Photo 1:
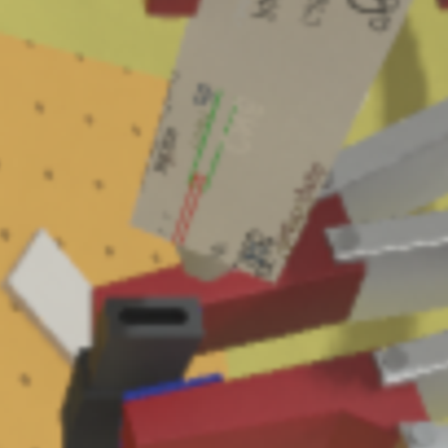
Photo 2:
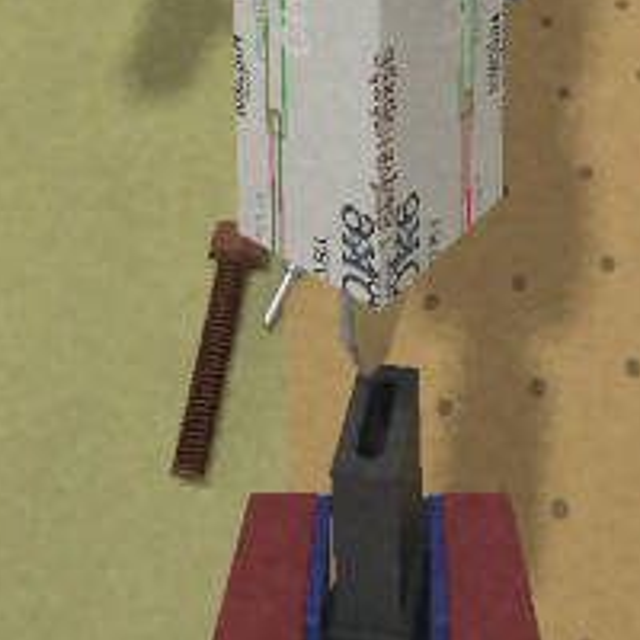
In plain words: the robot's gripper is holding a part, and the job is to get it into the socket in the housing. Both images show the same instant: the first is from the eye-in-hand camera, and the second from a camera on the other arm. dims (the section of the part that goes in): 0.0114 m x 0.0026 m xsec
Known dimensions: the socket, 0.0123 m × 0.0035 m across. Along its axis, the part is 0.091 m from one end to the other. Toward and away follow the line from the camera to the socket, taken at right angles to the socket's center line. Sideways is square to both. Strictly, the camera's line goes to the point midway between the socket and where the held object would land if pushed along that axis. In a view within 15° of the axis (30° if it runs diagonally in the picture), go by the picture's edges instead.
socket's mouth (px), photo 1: (153, 315)
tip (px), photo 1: (197, 275)
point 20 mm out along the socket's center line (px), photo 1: (178, 252)
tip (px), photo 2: (374, 364)
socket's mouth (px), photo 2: (377, 416)
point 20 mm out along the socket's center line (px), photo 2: (372, 269)
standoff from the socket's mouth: 1.2 cm
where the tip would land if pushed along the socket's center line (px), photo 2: (377, 452)
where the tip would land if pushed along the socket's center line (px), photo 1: (182, 310)
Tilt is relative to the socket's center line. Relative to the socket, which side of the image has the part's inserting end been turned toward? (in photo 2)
Left
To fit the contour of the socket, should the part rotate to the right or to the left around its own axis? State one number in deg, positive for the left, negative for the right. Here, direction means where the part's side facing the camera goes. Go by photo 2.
-27
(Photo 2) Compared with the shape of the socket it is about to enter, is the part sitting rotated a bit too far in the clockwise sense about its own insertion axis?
Yes
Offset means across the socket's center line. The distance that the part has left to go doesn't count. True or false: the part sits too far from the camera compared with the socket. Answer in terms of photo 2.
False
